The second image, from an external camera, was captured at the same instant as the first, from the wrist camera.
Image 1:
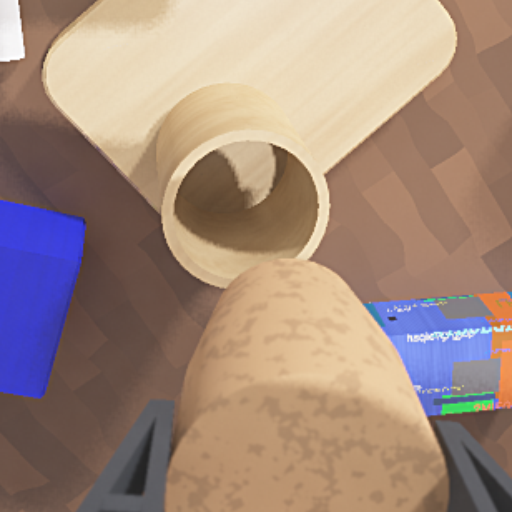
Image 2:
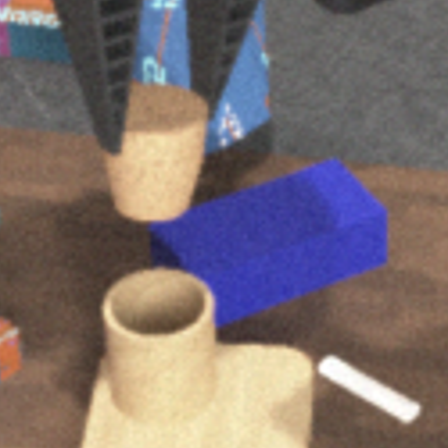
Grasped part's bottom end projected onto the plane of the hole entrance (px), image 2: (158, 304)
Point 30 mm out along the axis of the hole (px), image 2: (153, 228)
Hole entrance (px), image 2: (158, 304)
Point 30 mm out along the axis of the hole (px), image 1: (274, 290)
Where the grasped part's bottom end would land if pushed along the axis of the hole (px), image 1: (246, 211)
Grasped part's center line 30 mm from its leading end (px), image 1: (305, 490)
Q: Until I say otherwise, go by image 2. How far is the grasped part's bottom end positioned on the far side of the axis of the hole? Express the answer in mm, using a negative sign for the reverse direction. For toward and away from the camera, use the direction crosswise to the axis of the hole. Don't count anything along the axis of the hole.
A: 0.0
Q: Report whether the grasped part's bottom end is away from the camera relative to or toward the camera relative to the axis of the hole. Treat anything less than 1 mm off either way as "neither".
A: neither
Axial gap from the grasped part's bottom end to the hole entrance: 40.4 mm
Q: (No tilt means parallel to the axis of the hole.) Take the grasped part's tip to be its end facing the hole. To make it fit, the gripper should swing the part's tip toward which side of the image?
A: Right
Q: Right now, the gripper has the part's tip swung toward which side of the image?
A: Left
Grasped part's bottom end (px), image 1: (287, 327)
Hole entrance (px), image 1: (246, 211)
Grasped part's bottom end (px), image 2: (151, 201)
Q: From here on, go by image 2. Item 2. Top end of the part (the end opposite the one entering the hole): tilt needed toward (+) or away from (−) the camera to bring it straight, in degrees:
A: 6°
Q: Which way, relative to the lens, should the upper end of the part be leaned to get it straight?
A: Toward the lens
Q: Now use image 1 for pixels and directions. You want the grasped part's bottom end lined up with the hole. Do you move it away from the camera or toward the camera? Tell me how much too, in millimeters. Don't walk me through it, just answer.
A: 0.0 mm
